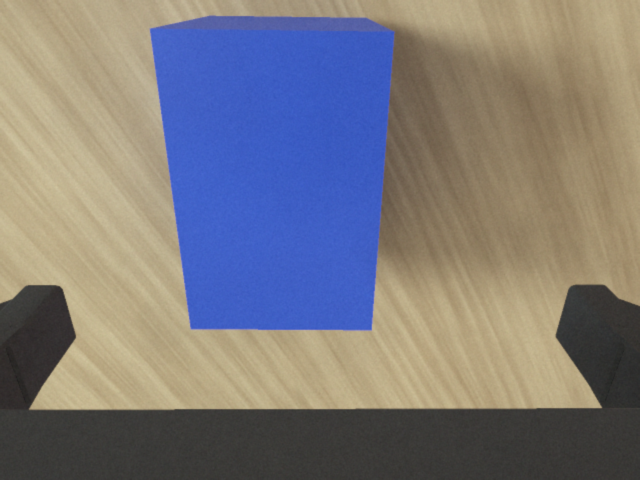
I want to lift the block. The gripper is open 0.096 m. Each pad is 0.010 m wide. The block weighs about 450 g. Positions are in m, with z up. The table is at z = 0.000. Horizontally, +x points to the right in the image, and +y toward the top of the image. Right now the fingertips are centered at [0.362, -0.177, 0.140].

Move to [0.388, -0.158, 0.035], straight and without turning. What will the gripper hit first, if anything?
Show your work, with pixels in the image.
Path of the gripper's tip: [316, 311] to [386, 102]
Height above the table: 0.140 m to 0.035 m
After 0.064 m, a finger hits the block at [180, 141].
Answer: The block

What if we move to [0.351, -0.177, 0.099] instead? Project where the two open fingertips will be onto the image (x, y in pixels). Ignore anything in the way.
[96, 223] and [451, 223]

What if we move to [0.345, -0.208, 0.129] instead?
[52, 389] and [443, 388]

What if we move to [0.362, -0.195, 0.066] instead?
[178, 231] and [454, 231]

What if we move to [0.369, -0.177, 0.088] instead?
[176, 207] and [506, 207]
